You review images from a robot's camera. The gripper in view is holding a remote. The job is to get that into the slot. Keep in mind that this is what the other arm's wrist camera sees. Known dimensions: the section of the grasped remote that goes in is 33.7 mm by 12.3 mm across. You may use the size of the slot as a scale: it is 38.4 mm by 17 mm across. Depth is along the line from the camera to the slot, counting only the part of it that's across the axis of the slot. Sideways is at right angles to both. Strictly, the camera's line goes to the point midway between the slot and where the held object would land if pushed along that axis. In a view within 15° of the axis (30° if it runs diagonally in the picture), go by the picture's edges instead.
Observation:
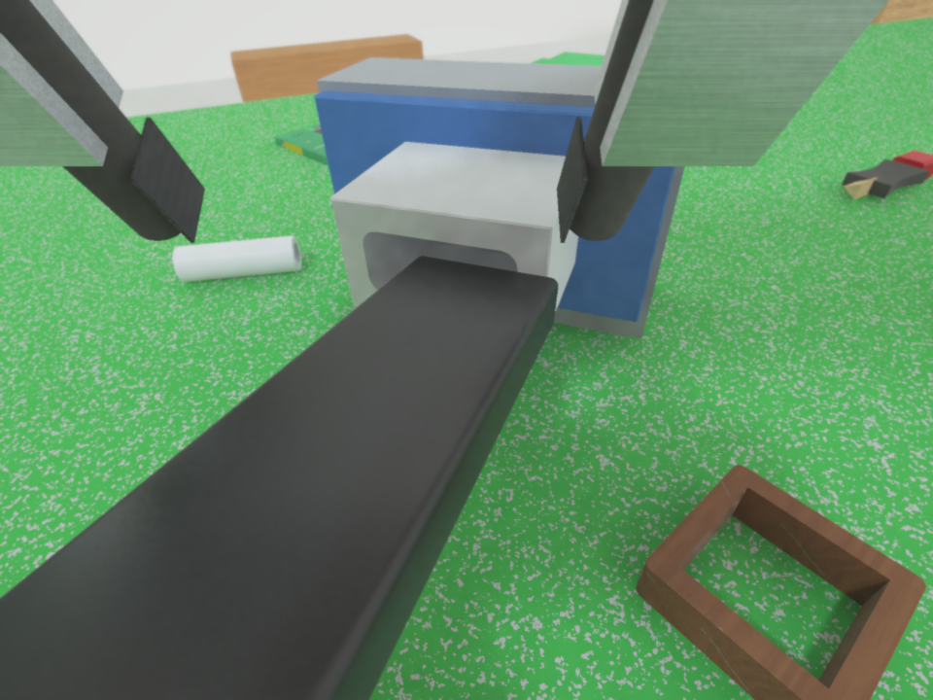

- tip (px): (483, 291)
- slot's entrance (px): (437, 273)
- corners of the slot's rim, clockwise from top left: (360, 229), (518, 253), (515, 317), (371, 290)
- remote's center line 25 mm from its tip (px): (439, 344)
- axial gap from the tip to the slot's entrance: 1 mm
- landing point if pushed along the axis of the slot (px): (485, 288)
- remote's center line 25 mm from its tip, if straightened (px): (441, 359)
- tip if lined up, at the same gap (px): (435, 276)
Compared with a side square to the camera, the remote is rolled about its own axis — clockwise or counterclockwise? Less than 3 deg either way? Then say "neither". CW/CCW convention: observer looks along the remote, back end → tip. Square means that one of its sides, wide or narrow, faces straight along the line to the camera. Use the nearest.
counterclockwise
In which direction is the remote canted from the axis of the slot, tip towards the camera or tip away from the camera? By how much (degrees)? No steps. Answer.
6 deg away
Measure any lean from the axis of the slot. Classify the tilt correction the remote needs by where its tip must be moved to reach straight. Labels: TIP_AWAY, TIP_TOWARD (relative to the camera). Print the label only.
TIP_TOWARD
